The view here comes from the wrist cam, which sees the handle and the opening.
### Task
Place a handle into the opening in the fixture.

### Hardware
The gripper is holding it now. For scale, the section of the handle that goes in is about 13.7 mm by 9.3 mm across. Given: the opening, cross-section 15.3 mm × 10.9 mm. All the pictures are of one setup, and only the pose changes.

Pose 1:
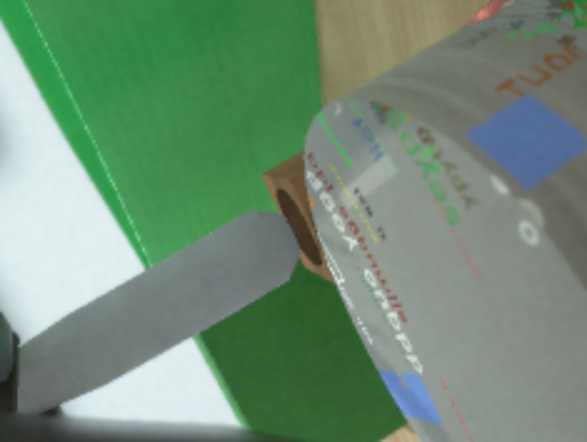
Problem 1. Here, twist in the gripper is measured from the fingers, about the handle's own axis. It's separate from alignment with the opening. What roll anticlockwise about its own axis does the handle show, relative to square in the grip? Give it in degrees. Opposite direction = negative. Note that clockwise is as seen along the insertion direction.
0
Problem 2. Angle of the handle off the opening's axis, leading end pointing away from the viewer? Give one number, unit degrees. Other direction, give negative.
0
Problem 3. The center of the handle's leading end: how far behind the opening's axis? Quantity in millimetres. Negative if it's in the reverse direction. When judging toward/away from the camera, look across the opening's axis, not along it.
0.0
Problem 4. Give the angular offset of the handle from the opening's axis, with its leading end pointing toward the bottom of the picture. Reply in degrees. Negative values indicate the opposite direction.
0
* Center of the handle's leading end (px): [288, 233]
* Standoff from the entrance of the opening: 2.1 mm

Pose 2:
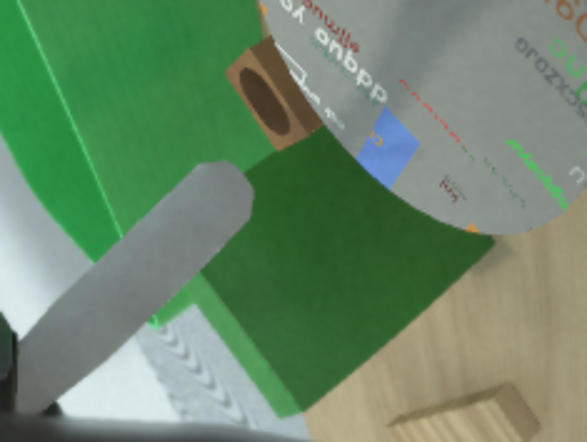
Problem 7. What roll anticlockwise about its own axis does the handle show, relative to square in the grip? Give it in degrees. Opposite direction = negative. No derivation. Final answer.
-1
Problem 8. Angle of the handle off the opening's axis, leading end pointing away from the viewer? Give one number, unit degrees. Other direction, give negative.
2
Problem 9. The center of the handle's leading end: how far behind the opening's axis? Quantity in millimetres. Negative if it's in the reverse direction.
-3.7
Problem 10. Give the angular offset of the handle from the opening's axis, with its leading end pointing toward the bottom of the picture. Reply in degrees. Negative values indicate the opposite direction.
-9
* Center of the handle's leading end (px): [238, 178]
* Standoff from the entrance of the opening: 15.2 mm

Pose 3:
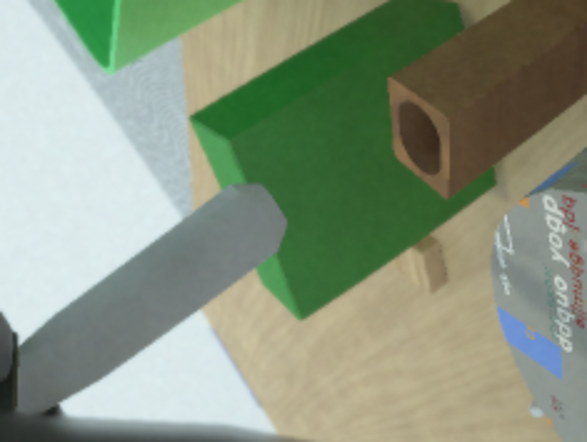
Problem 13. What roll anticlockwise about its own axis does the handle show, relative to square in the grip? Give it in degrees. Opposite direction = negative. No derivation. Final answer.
-8
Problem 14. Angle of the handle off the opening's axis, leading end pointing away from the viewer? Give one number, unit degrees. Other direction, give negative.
-7
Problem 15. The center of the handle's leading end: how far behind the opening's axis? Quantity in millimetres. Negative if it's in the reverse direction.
0.3
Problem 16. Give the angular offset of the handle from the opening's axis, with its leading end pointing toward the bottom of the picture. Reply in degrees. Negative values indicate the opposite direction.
-5
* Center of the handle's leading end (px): [273, 203]
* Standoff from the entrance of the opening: 29.2 mm

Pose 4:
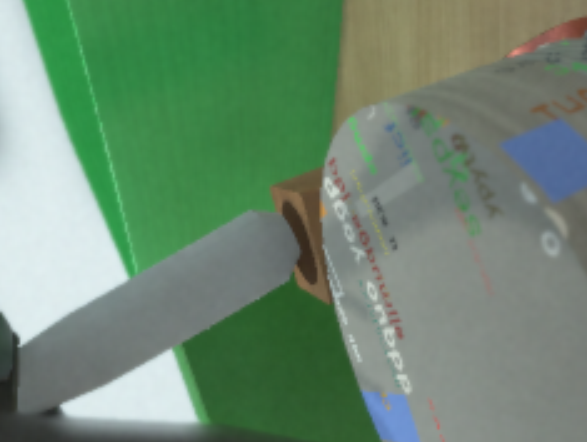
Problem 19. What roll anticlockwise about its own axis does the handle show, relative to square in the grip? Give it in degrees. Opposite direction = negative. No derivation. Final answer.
0
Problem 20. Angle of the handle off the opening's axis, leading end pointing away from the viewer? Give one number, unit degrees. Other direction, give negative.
-3
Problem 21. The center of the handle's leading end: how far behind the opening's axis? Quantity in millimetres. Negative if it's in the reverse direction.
-0.9
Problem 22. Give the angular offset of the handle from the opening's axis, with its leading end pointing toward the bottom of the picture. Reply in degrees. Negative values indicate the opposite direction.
-9
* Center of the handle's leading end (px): [288, 233]
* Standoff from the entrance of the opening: 1.5 mm

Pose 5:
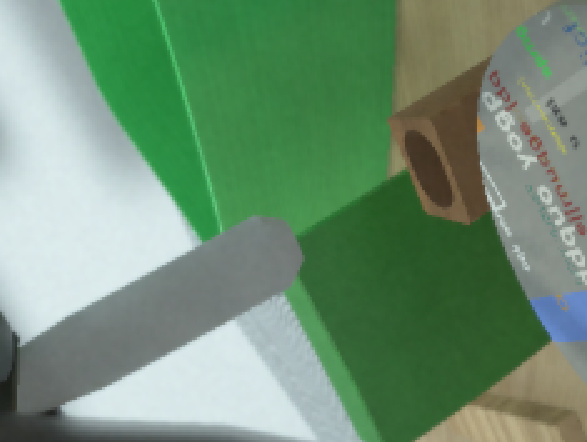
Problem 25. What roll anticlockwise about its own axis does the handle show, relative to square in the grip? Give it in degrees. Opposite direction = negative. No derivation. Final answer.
0
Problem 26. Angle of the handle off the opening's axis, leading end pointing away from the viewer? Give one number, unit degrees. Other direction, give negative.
0
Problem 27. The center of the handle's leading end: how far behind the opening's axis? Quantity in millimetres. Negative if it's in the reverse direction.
3.8
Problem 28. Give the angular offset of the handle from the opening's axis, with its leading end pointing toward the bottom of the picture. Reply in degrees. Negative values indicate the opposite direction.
1
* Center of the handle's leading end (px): [292, 240]
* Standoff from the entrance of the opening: 27.1 mm

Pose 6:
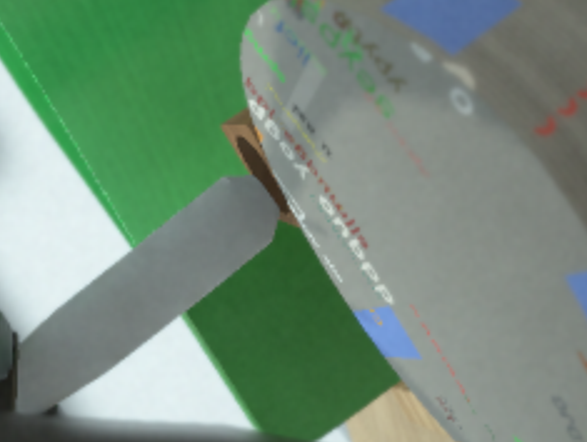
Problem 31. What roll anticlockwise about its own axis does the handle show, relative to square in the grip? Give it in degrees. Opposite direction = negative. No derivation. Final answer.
2
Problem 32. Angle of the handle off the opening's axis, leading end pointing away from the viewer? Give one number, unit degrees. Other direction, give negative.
-1
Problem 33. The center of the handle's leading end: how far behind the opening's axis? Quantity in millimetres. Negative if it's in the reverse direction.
3.3
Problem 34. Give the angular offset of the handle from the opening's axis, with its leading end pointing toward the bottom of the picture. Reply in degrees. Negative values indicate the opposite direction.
-4
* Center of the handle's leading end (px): [265, 194]
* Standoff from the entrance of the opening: 0.7 mm

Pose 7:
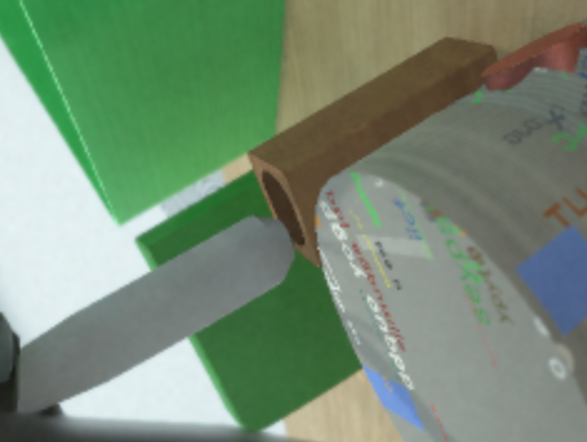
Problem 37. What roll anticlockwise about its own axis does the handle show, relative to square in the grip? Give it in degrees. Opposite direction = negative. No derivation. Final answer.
-14
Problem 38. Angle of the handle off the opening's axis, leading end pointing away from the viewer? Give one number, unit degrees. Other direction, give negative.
6
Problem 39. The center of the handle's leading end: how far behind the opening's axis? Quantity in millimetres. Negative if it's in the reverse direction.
3.9
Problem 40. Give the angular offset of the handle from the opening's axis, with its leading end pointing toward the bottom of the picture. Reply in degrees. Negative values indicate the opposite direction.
1
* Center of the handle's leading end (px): [284, 238]
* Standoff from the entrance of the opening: 1.6 mm
